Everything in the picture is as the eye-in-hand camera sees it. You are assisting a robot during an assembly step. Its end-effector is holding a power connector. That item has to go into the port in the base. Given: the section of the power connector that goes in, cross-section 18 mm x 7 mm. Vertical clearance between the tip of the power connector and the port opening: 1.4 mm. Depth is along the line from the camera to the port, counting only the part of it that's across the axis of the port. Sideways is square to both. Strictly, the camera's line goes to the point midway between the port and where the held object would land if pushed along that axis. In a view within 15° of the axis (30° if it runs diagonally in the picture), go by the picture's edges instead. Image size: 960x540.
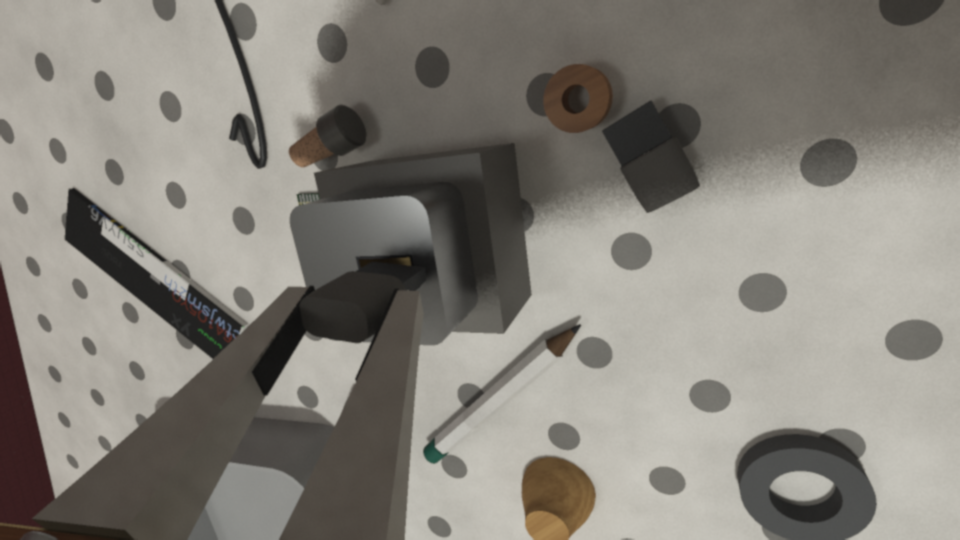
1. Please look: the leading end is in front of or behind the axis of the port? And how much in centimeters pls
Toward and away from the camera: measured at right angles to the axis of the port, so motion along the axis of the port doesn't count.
0.44 cm in front

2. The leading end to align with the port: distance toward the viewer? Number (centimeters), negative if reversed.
-0.44

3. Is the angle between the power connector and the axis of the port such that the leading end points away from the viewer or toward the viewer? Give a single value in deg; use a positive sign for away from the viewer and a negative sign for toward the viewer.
+1

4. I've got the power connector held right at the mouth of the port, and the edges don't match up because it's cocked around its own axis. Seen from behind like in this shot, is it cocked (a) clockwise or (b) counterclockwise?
a

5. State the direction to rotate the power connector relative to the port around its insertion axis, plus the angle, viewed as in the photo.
counterclockwise, 7°
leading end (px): [399, 275]
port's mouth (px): [385, 270]
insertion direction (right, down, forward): [0.36, -0.32, 0.88]
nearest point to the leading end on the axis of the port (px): [383, 271]
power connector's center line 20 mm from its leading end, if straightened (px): [361, 299]
